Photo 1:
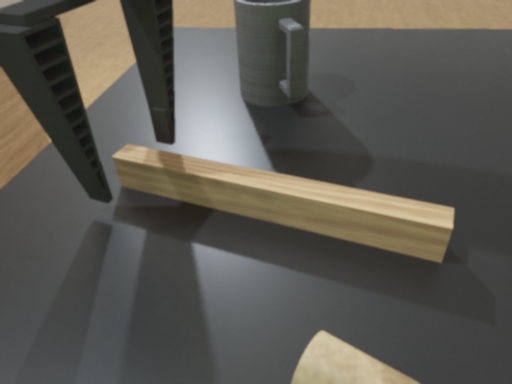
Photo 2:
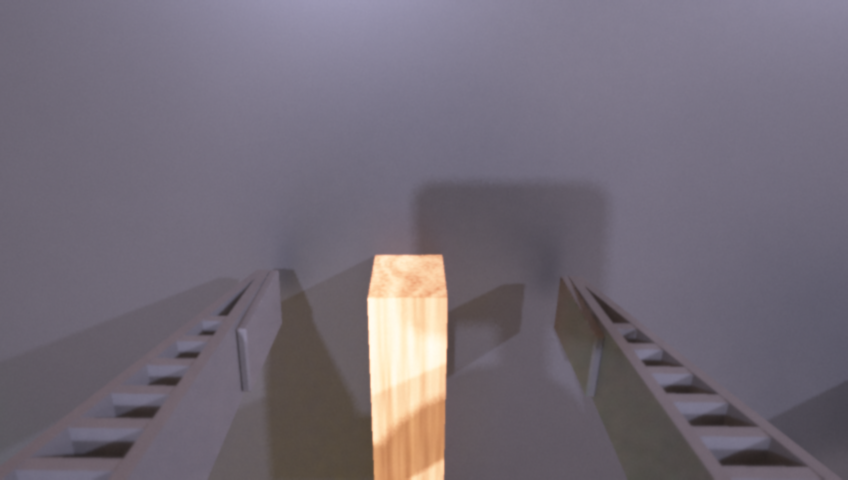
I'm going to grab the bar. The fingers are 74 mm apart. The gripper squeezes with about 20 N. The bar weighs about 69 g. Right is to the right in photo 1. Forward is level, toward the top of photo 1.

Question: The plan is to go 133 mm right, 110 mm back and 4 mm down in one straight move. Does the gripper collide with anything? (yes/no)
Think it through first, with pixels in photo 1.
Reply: Path of the gripper's tip: (136, 168) to (331, 279)
Height above the table: 11 mm to 6 mm
After 103 mm, a finger hits the bar at (269, 171).
Answer: yes
